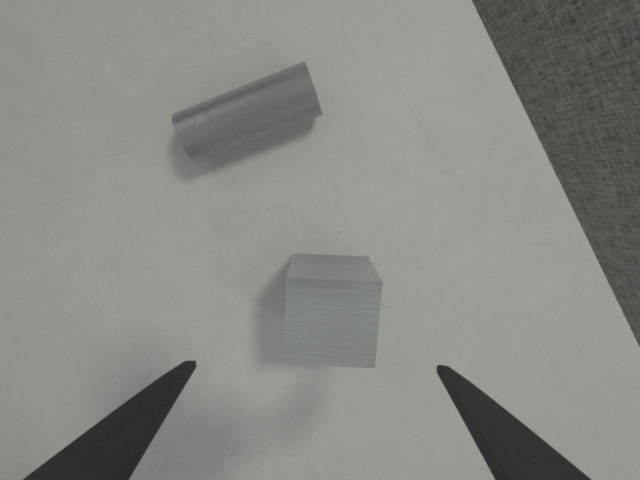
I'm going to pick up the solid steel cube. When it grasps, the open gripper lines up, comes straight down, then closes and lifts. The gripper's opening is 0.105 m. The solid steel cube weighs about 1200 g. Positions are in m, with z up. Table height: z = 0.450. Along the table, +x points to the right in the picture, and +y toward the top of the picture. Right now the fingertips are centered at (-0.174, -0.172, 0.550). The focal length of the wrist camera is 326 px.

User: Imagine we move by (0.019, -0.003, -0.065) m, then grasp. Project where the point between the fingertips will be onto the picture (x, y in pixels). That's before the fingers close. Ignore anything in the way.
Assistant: (348, 309)

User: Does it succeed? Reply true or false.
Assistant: true
